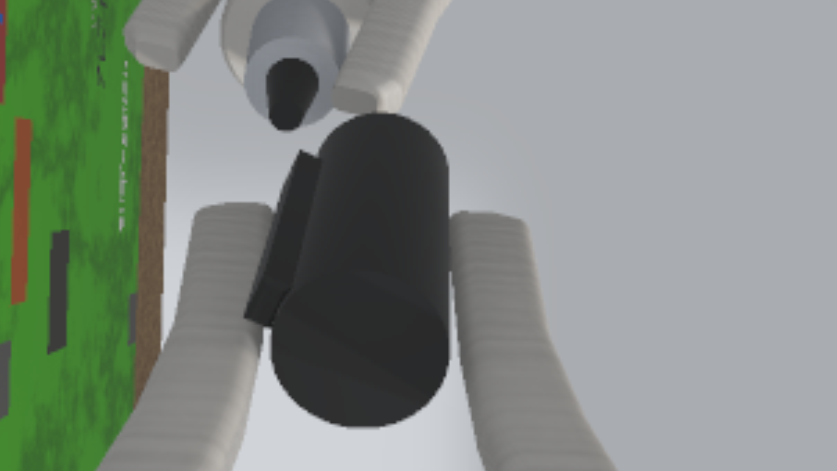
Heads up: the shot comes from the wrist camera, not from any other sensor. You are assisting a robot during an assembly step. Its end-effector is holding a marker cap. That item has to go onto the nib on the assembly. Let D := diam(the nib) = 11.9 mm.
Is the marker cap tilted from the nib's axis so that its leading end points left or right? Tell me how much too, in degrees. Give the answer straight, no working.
2° right
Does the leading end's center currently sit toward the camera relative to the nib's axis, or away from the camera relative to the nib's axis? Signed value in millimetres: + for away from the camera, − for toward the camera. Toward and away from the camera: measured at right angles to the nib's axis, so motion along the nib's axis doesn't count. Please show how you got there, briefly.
Leading end at [381, 175], nib at [285, 116]
Gap along the axis ≈ 0.8 mm
Pushed straight on, it lands at [381, 172]
Its miss has a component of 45.6 px away from the camera
Scale that way ≈ 8.61 px/mm
Offset = 45.6 / 8.61 = 5.3 mm
=> 5.3
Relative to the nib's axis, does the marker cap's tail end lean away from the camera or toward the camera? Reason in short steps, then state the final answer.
If it were straight, the marker cap would be seen about 27° from end-on
It's seen about 22° from end-on
Its tail end leans 27 - 22 = 5° toward the camera, so its leading end points away from the camera
=> toward
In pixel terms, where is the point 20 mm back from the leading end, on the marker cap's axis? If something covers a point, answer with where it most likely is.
[371, 256]
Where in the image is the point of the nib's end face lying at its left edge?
[268, 114]
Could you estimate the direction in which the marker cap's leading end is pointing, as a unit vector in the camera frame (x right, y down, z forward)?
[0.09, -0.39, 0.92]
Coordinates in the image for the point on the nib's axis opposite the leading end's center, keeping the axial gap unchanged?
[285, 119]
